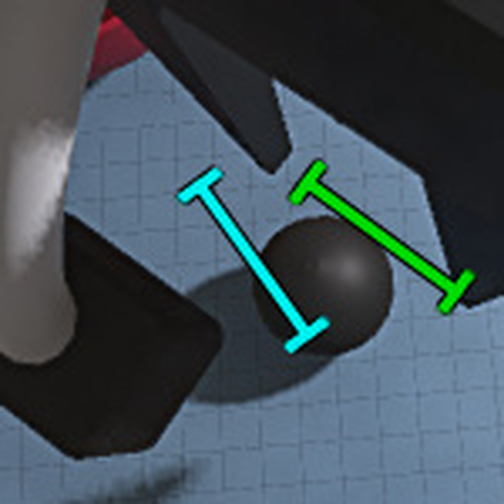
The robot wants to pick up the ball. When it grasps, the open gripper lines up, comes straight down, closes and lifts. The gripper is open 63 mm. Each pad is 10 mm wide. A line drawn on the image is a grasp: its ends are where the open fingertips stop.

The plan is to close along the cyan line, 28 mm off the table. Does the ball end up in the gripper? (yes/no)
no
